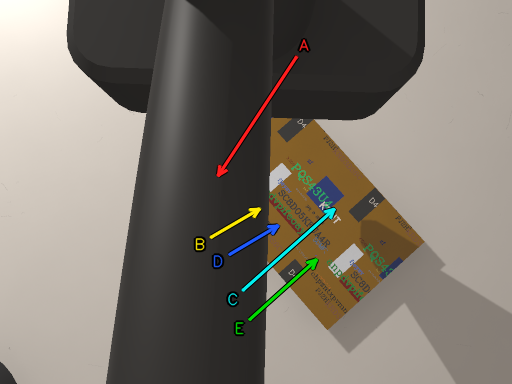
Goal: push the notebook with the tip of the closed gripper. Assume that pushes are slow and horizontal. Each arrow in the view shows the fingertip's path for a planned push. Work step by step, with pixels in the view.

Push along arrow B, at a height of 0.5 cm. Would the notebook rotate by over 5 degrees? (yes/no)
Center of mass: (306, 208)
Path: (211, 237) to (259, 209)
Looking along the push, its line passes 1.6 cm left of the center of mass.
Pushing on the left turns it clockwise.
Answer: yes
